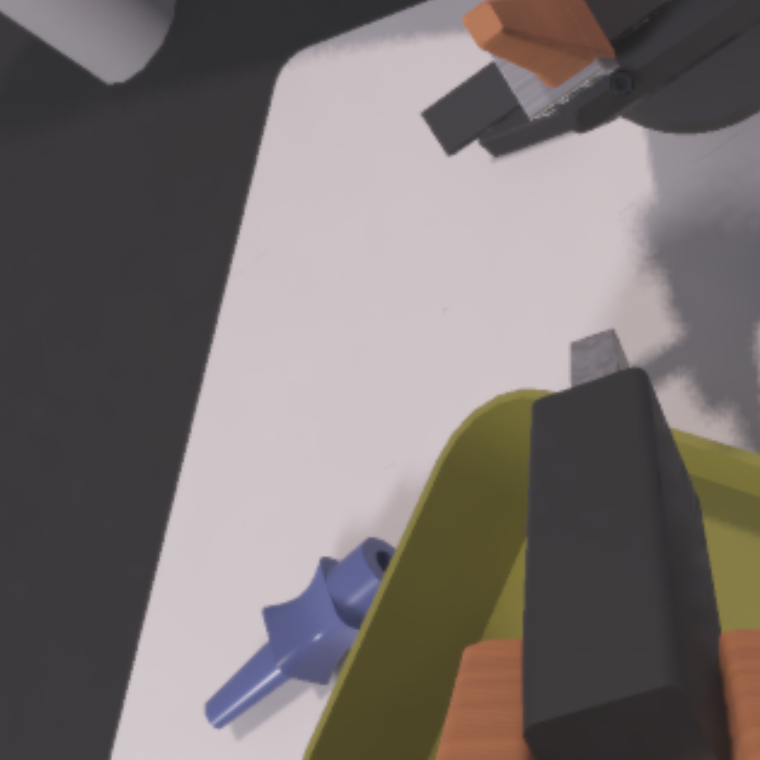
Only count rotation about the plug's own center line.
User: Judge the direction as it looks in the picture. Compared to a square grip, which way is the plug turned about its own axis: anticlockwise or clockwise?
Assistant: anticlockwise
